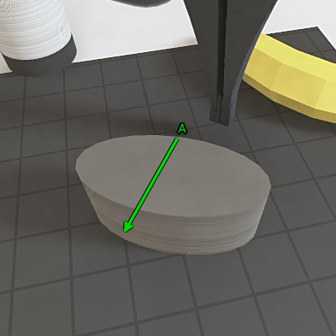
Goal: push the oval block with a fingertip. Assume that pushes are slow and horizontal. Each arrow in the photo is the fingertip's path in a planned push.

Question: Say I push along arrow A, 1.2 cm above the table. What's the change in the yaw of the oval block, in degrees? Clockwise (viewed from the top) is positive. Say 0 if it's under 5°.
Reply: -51
